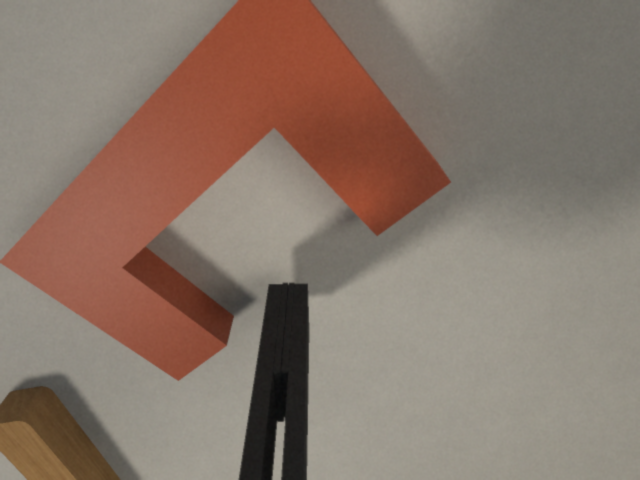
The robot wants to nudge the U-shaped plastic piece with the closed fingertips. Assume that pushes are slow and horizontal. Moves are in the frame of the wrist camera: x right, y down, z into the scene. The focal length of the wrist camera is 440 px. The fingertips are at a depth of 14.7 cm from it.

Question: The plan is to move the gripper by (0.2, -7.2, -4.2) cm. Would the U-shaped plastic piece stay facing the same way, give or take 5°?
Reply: No

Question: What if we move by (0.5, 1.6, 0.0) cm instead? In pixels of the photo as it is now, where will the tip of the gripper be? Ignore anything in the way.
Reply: (303, 352)

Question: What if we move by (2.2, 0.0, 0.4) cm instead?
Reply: (354, 303)

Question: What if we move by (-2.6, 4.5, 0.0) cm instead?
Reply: (212, 441)
